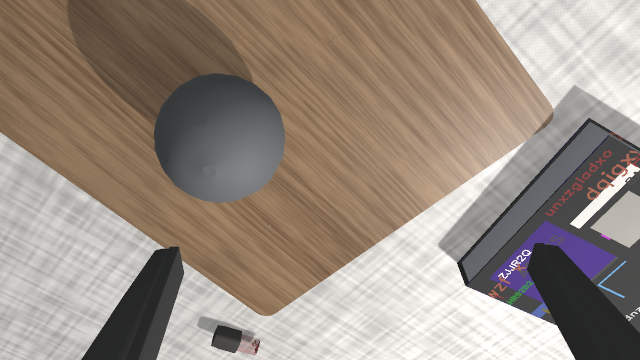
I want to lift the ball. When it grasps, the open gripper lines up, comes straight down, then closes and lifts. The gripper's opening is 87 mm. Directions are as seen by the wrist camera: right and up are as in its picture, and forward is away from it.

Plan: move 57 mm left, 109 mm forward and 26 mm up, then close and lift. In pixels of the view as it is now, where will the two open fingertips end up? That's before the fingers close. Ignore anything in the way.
(125, 167) and (309, 165)

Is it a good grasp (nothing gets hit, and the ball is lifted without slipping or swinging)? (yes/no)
no
